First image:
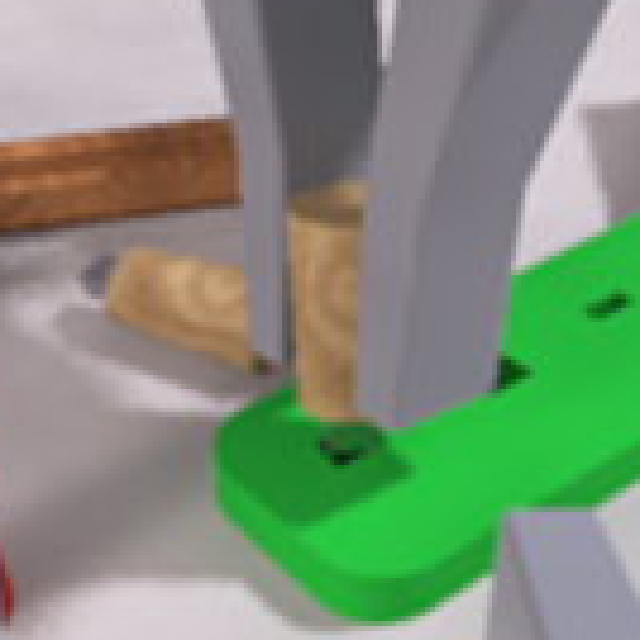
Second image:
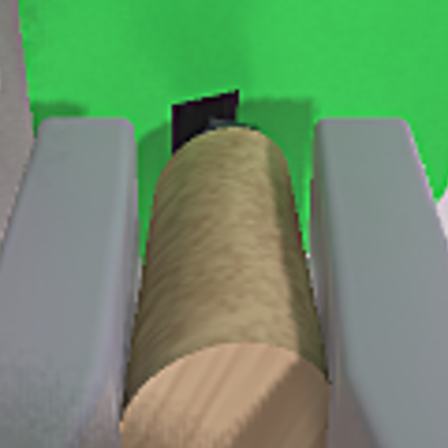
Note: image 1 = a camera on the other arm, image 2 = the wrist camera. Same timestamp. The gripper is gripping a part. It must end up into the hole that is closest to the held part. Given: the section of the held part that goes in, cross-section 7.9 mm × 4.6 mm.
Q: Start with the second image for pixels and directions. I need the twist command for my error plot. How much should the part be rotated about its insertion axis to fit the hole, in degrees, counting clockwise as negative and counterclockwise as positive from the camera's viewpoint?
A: 23.1°
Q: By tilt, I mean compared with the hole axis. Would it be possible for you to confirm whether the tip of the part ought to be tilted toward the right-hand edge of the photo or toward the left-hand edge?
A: It ought to be tilted toward the left-hand edge.
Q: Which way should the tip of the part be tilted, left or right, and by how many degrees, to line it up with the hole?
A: Left, 5.6 degrees
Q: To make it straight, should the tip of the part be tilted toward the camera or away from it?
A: The tip should be tilted 6.8° toward the camera.
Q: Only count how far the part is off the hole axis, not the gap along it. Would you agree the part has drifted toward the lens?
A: No
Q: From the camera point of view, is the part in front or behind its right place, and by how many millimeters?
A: Behind, 1.1 mm
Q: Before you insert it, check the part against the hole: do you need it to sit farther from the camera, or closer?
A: Closer
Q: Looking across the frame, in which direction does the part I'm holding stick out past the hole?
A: To the right.
